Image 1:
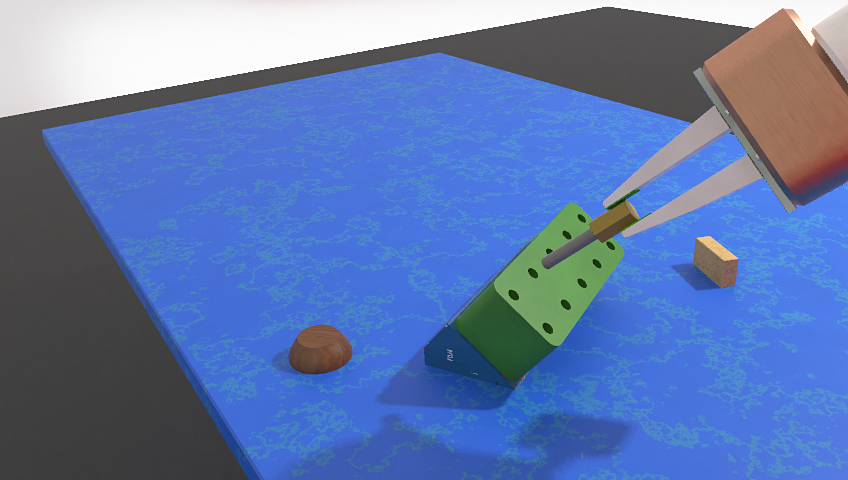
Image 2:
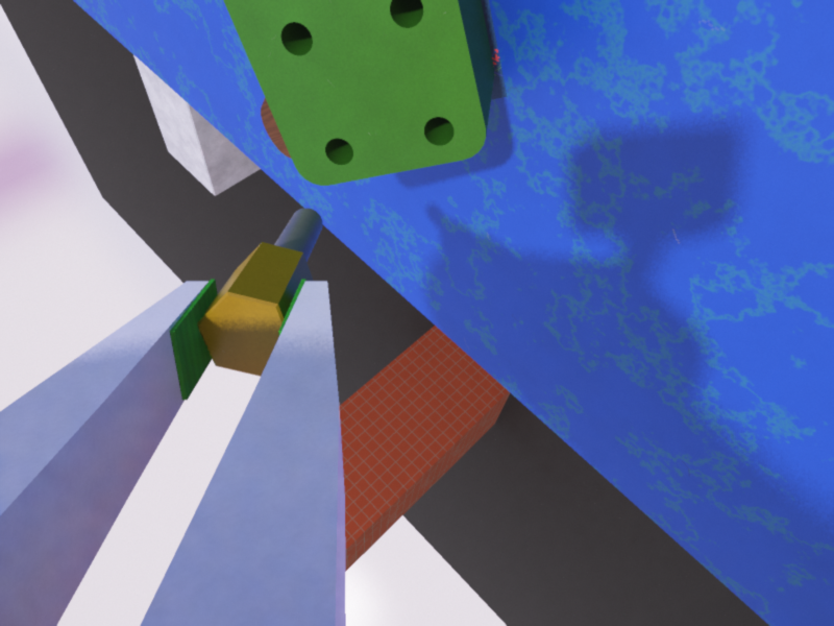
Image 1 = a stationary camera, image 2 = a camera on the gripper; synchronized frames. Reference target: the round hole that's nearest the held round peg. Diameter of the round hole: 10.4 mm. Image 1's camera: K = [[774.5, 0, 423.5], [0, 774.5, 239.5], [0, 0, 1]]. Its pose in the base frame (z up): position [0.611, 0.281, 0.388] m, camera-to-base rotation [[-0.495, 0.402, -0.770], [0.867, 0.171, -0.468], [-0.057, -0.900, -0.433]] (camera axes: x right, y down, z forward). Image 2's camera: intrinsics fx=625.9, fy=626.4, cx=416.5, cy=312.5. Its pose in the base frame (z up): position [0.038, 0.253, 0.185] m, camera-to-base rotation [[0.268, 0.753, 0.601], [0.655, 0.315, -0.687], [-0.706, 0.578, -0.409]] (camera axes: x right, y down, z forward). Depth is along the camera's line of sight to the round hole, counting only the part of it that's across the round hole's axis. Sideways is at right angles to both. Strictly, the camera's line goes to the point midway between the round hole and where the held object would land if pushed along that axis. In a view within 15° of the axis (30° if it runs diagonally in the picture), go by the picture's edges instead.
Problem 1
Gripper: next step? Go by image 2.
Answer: Swing the held round peg's back end 18° away from the viewer, pivoting on its tip. Shift the held round peg 1.2 mm to the left and 2.1 mm toward the viewer. Then guide it straight in.
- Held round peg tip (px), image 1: [544, 264]
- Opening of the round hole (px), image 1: [513, 295]
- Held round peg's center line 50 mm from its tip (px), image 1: [599, 230]
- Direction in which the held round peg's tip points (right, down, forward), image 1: [-0.73, 0.52, 0.45]
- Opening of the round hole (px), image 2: [339, 151]
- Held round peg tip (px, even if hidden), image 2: [307, 222]
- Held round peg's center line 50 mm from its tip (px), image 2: [274, 283]
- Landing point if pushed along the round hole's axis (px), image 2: [340, 158]
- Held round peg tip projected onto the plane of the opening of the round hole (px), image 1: [511, 295]
